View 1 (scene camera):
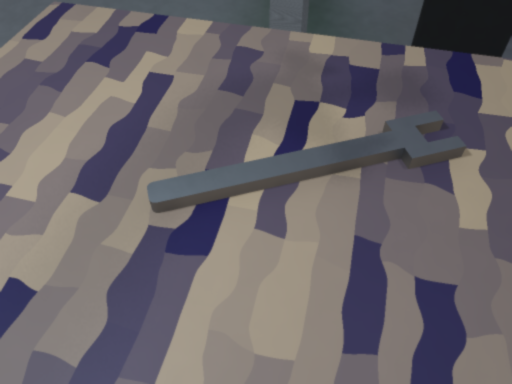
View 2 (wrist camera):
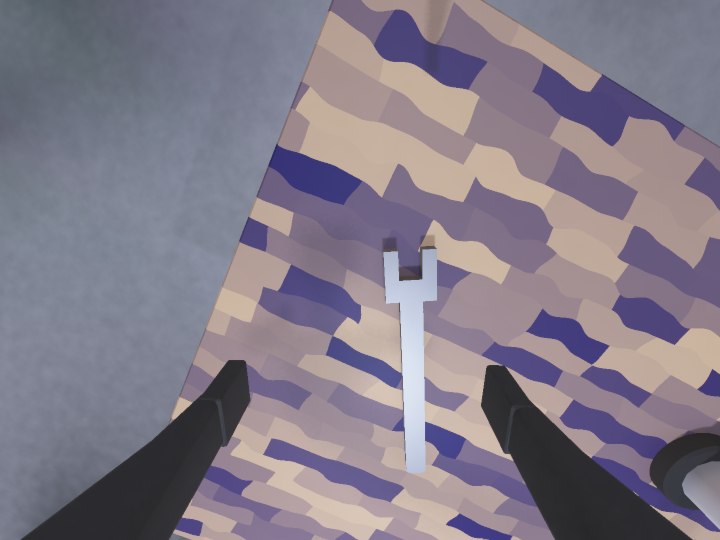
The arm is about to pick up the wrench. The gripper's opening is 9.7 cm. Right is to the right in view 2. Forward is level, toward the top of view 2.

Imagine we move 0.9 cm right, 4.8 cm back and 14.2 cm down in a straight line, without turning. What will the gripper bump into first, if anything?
Nothing
